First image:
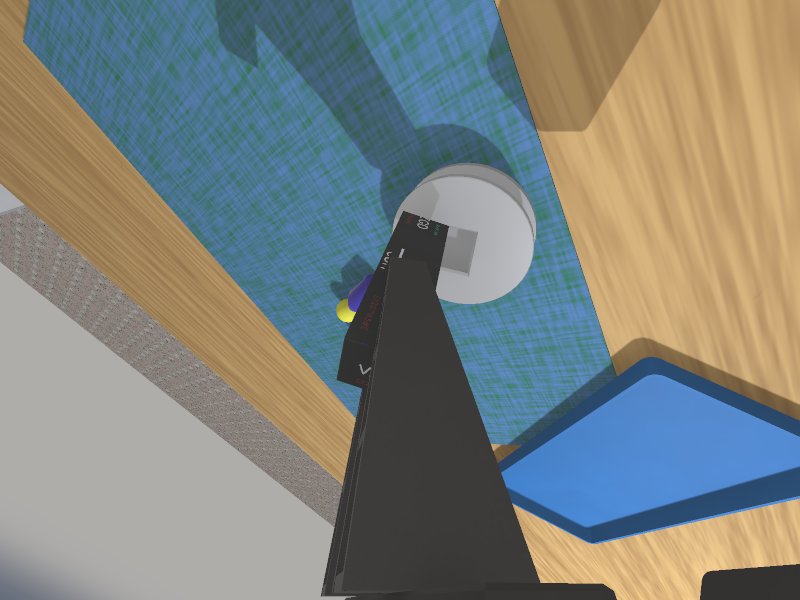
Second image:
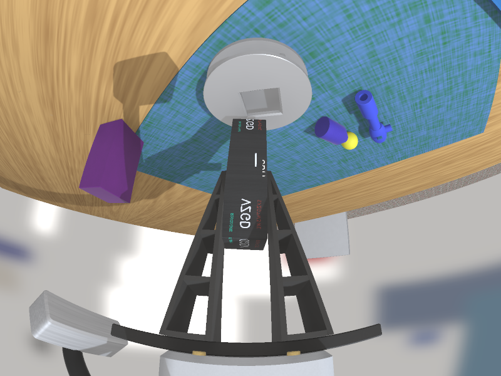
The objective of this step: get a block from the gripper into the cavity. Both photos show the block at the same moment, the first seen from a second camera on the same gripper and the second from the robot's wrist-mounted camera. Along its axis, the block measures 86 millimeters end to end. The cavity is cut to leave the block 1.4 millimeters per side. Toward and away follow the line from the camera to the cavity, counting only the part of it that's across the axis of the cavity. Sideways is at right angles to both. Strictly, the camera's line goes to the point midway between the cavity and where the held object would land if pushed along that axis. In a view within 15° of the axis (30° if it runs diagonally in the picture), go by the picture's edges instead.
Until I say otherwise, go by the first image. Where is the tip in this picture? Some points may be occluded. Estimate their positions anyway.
[419, 237]
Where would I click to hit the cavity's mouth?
[447, 249]
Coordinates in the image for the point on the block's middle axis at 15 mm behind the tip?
[414, 253]
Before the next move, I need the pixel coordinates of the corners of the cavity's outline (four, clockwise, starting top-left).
[427, 223], [475, 233], [466, 274], [423, 263]
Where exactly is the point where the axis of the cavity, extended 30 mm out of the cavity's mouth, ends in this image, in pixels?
[431, 279]
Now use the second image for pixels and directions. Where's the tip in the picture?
[249, 130]
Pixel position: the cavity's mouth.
[261, 103]
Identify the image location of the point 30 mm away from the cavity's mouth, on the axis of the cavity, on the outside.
[262, 136]
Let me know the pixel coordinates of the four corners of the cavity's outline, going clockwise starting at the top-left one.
[239, 93], [277, 89], [281, 113], [247, 117]
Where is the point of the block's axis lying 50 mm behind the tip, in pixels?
[246, 187]
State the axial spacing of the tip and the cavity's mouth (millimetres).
13.9 mm
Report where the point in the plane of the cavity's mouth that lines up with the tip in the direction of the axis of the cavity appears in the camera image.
[249, 116]
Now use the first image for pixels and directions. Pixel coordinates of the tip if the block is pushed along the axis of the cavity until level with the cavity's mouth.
[427, 225]
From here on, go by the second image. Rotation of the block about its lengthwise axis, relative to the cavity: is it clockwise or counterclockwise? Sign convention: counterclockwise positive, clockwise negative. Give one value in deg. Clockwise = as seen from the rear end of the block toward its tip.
-12.3
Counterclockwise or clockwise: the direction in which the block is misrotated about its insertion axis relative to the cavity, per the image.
clockwise
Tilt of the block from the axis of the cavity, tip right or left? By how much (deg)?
right, 1.1 degrees
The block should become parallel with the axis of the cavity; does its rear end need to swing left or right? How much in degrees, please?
right, 1.1 degrees
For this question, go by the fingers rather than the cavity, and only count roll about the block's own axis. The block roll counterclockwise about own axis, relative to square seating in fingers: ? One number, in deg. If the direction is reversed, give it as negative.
-0.3
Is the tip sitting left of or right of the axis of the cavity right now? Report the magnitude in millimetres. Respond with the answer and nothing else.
left, 9.5 mm
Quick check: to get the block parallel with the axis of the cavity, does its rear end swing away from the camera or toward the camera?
away
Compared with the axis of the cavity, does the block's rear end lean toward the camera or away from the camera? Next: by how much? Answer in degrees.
toward, 9.0 degrees
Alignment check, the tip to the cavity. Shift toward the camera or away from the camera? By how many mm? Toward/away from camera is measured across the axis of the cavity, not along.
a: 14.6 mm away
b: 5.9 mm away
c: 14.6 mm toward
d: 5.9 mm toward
c
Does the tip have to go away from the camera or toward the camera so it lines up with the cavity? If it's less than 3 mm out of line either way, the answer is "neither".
toward
